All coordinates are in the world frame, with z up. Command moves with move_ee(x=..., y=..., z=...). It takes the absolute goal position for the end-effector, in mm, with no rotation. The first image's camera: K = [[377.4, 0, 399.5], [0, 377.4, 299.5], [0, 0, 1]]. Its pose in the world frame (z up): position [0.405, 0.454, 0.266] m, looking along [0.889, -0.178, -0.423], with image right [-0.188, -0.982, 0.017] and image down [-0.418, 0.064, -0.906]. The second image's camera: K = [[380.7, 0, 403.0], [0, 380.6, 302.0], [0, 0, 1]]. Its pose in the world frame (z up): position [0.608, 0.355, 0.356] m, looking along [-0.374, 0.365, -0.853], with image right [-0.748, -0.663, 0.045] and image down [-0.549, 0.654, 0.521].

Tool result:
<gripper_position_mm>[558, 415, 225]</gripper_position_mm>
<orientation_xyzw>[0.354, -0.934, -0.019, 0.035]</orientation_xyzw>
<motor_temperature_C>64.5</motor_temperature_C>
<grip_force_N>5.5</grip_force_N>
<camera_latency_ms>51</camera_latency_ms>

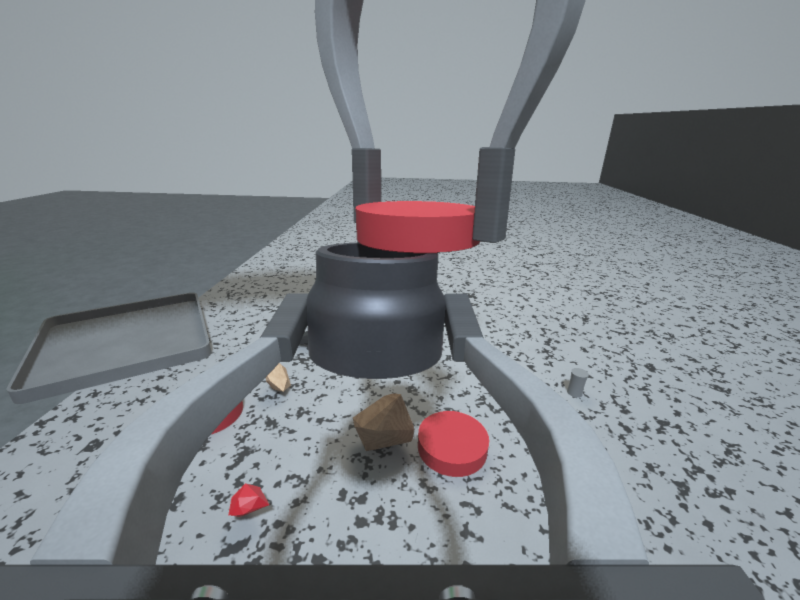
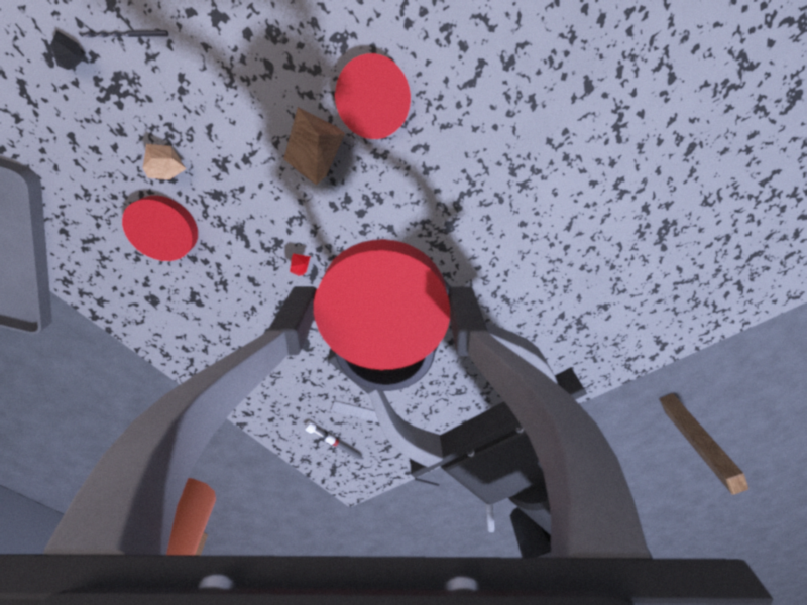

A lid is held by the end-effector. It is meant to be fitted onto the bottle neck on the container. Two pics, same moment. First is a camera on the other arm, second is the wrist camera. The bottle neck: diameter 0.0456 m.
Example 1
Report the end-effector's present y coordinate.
415 mm

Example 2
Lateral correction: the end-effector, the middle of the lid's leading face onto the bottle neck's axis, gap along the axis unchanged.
move_ee(x=542, y=434, z=228)
